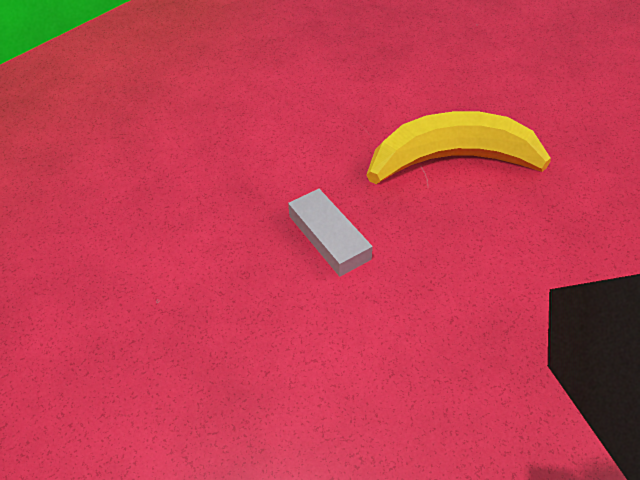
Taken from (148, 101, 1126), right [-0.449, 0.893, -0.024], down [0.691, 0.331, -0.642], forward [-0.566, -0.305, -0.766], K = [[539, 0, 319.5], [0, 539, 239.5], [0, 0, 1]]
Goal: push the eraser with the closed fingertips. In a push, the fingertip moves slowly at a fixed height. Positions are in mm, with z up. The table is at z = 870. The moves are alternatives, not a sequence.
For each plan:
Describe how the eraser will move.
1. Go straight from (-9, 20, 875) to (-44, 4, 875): It slides, and turns counterclockwise by about 15° (seen from above).
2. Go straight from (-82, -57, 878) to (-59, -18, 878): It slides along with almost no turn.
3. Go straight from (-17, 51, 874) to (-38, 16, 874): It slides along with almost no turn.
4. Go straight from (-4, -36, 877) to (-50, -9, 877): It slides, and turns clockwise by about 25° (seen from above).
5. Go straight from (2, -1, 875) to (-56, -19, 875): It slides, and turns clockwise by about 25° (seen from above).
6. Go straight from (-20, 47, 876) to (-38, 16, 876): It slides along with almost no turn.
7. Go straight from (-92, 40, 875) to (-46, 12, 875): It slides, and turns clockwise by about 40° (seen from above).
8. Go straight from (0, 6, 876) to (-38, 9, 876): It slides, and turns counterclockwise by about 25° (seen from above).
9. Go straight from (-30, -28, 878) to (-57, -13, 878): It slides, and turns clockwise by about 30° (seen from above).
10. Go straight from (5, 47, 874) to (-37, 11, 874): It slides along with almost no turn.
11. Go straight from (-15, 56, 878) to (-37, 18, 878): It slides along with almost no turn.
